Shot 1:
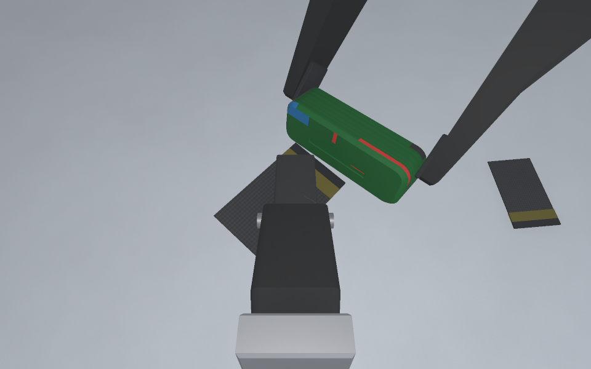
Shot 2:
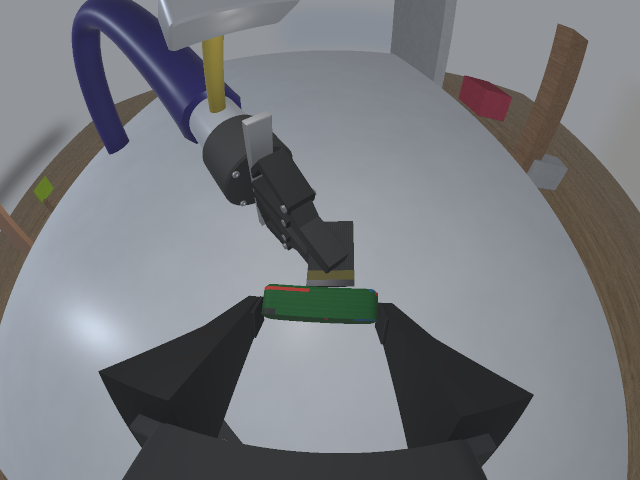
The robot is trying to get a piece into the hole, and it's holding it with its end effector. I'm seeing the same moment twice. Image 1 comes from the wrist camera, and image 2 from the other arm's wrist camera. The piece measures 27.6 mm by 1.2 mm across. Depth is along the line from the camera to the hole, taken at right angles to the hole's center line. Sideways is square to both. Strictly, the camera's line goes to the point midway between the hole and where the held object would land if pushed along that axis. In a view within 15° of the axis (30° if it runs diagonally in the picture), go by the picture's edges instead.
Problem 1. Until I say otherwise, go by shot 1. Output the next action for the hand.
Tilt the piece's tail end 3 deg up in the image and 8 deg toward the camera, pivoting on its tip. Roll it 8 deg counterclockwise, as seen from its tail end. Move the piece 2.5 mm down in the image and 4.7 mm toward the camera. Then guide it straight in.
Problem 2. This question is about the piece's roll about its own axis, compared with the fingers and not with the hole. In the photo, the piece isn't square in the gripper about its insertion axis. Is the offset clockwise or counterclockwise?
Clockwise
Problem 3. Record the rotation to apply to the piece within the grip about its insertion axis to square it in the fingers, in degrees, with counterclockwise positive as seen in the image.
+14°
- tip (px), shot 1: (319, 162)
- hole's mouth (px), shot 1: (335, 157)
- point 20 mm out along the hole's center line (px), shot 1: (304, 184)
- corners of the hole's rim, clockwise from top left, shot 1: (309, 138), (364, 174), (363, 177), (309, 141)
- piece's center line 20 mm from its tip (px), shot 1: (287, 193)
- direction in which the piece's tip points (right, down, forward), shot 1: [0.67, -0.64, 0.39]
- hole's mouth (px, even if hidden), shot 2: (322, 292)
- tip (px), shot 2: (330, 286)
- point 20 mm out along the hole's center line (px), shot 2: (324, 258)
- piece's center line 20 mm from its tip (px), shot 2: (331, 256)
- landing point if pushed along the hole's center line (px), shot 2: (329, 294)
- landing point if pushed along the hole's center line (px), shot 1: (326, 157)
